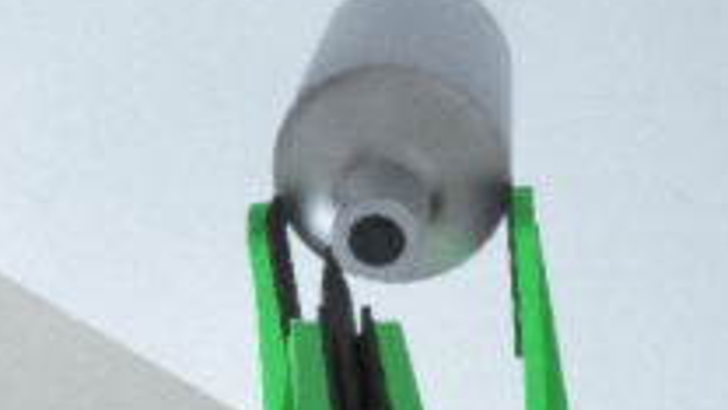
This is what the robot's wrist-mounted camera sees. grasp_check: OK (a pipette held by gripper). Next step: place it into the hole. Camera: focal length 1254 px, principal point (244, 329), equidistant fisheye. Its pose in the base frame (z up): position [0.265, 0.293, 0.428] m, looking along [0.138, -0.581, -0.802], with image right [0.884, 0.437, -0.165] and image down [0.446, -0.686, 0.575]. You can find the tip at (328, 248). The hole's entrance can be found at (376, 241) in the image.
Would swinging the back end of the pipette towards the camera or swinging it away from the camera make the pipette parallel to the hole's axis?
away

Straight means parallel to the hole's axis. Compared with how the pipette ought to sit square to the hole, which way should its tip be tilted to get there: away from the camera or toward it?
Toward it

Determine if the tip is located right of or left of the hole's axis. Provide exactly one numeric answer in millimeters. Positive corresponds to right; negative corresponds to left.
-8.3

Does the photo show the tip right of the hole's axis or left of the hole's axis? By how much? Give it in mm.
8.3 mm left

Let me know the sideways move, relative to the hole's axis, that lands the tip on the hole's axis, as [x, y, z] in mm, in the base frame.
[8.1, 1.7, 0.4]

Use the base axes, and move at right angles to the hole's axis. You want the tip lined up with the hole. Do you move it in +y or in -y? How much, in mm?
1.7 mm +y

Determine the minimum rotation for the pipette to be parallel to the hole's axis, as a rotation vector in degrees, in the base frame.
[6, -10, 1]

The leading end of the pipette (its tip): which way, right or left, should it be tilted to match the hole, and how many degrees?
Right, 11.3°
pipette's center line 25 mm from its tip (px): (338, 317)
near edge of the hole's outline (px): (383, 215)
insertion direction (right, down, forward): [0.19, -0.51, 0.84]
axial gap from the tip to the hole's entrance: 8.9 mm
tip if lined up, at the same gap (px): (371, 262)
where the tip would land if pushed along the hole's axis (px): (334, 226)
